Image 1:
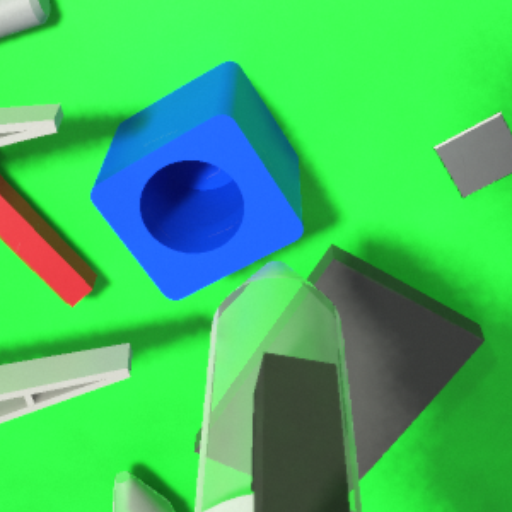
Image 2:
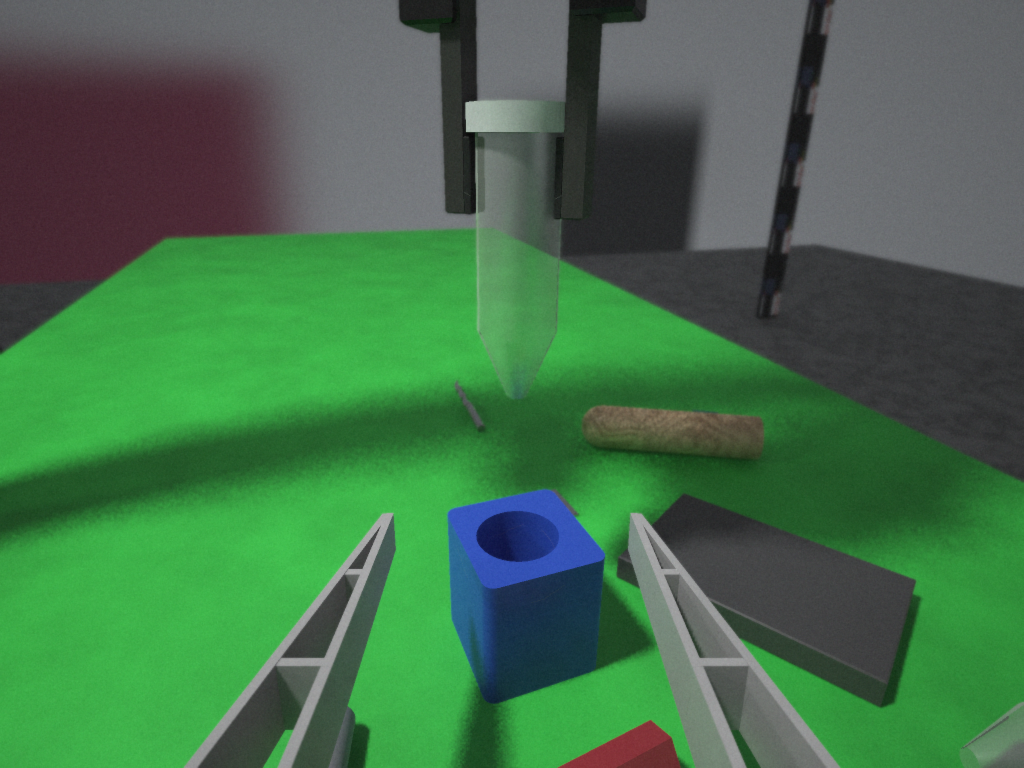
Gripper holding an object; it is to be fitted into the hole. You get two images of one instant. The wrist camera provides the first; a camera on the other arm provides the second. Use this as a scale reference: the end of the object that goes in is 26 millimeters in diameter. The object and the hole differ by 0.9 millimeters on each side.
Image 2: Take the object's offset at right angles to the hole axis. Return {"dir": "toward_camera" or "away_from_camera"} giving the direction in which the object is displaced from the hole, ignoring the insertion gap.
{"dir": "away_from_camera"}
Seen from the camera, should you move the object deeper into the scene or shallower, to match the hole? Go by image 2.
Shallower
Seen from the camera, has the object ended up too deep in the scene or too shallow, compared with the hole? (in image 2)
Too deep
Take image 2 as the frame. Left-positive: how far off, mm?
1.1 mm
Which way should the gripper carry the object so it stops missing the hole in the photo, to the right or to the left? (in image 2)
It should carry it to the right.
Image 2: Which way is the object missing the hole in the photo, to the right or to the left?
It's missing it to the left.
